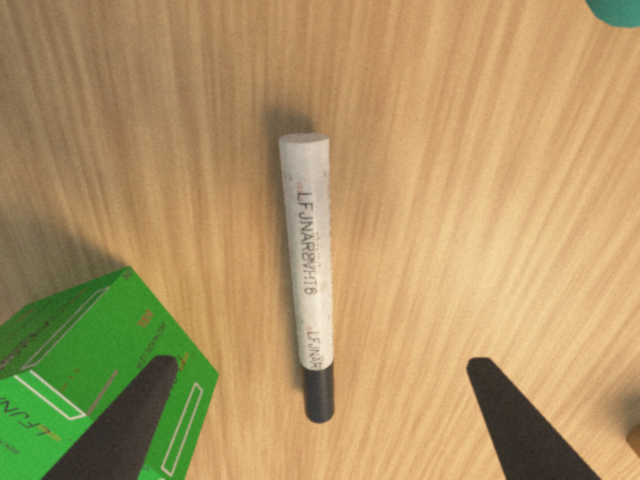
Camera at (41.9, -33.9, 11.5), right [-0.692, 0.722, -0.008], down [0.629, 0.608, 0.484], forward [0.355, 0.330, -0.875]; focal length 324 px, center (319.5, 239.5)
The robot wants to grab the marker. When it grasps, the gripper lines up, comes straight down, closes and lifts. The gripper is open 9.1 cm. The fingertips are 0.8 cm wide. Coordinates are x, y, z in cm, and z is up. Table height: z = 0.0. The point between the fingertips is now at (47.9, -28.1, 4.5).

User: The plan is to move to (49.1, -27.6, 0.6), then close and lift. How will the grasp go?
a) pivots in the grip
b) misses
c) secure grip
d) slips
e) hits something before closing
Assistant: c
